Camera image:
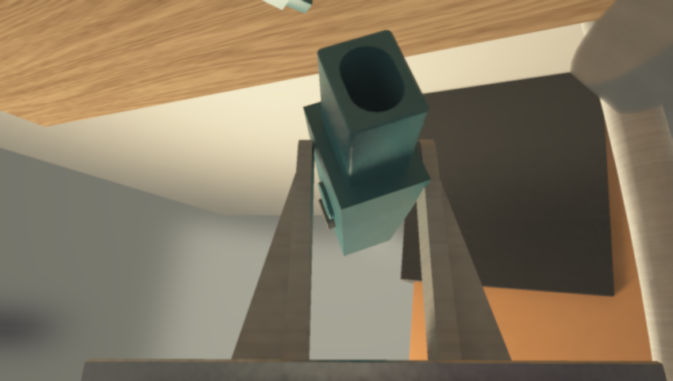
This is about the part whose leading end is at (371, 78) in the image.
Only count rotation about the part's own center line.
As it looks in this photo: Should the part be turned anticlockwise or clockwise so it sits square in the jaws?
Clockwise

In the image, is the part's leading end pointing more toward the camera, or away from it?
Toward
